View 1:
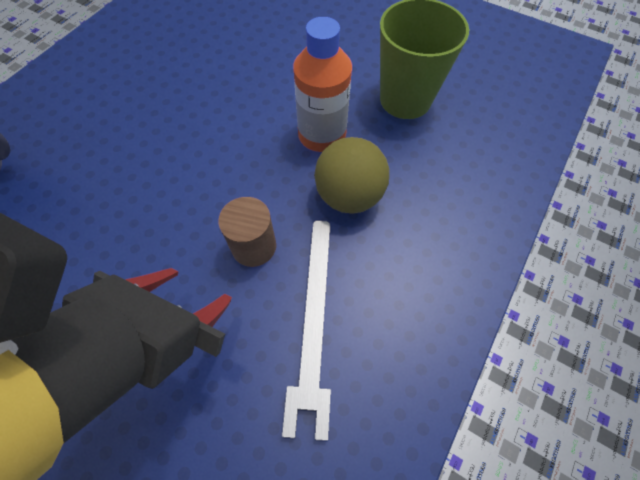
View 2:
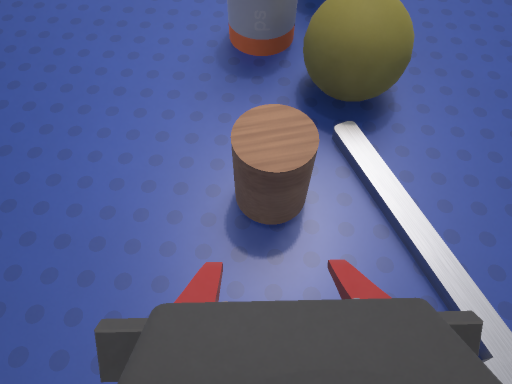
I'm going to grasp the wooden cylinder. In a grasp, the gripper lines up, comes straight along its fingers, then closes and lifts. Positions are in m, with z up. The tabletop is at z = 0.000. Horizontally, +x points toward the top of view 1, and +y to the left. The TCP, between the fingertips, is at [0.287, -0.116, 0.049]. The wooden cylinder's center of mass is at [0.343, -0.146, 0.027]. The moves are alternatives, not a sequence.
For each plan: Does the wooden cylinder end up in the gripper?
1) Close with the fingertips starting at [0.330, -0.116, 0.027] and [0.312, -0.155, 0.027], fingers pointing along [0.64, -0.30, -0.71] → No
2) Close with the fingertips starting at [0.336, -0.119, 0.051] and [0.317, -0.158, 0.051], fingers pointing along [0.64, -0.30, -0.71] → No
